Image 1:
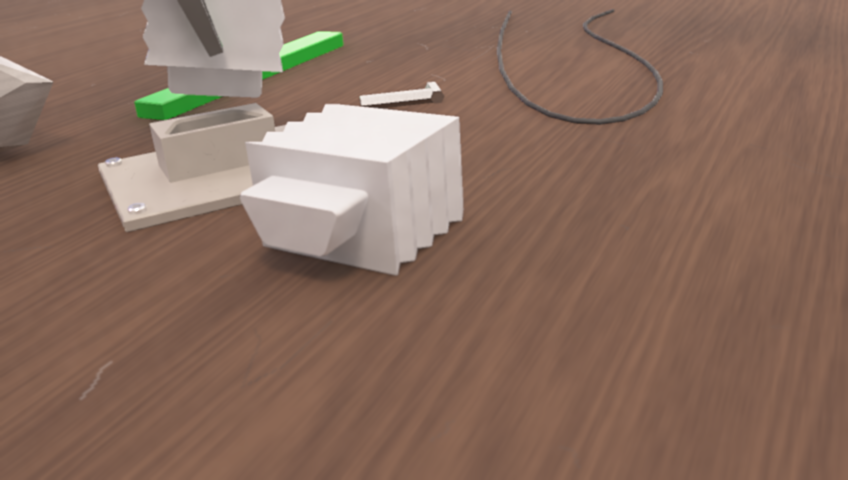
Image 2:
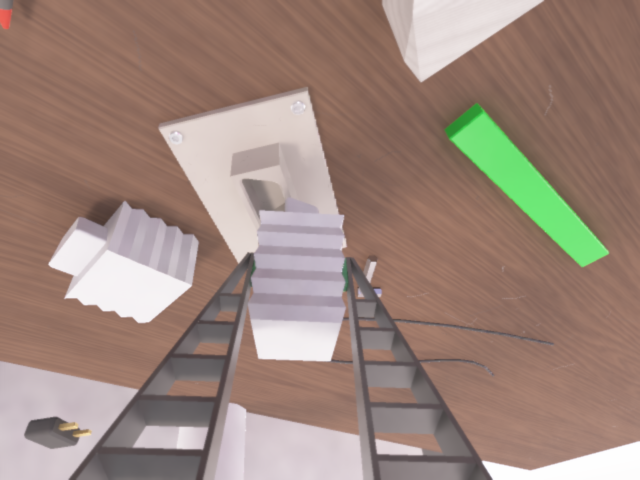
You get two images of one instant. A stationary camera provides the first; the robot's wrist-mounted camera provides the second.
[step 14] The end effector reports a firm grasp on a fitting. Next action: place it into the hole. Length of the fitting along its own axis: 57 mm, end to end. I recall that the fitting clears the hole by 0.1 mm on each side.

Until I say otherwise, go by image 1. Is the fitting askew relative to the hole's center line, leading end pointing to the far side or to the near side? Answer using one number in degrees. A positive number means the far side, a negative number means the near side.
6
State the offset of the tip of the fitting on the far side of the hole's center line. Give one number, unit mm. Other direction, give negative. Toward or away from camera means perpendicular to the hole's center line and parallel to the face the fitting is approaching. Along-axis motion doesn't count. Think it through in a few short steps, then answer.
Image 1: leading end at [215, 89], hole at [210, 119]
Image 2: leading end at [301, 220], hole at [269, 205]
Let g be the gap along the axis, d the offset away from image 1's camera, and s the offset to the right in image 1
s ≈ 3.8 mm
In image 1 it looks 11.1 mm out along the axis: 0.96 g + 0.27 d = 11.1
In image 2 it looks 14.7 mm across the axis (right is positive): 0.99 d + 0.11 s = 14.7
Solving: g = 7.5 mm, d = 14.4 mm
So: 14.4
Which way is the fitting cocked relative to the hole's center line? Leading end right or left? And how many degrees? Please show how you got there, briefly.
Leading end at [215, 89]
30 mm back along its center line: [215, 10]
If it were straight, that would be at [201, 8]
The difference has a component of 13.7 px right
At about 2.81 px/mm, that's 13.7 / 2.81 = 4.9 mm
Its tail end leans asin(4.9 / 30) = 9° that way, so its leading end points left
So: left, 9°
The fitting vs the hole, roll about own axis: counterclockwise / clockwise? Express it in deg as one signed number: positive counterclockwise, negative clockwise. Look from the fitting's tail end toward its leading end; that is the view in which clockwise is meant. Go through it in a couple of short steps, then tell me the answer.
Across its leading end, its midline runs from [172, 87] to [257, 91]
Matched to the hole, that would run from [173, 91] to [256, 87]
So it's rolled about 16° clockwise
So: -16
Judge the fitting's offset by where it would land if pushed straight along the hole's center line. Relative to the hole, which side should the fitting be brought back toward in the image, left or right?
Left
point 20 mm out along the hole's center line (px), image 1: [200, 66]
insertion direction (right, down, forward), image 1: [0.07, 0.89, 0.44]
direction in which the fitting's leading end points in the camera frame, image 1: [-0.12, 0.86, 0.49]
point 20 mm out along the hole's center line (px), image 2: [269, 236]
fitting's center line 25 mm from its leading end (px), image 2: [299, 268]
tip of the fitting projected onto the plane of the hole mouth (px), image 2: [300, 209]
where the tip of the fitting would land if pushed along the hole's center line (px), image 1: [219, 108]
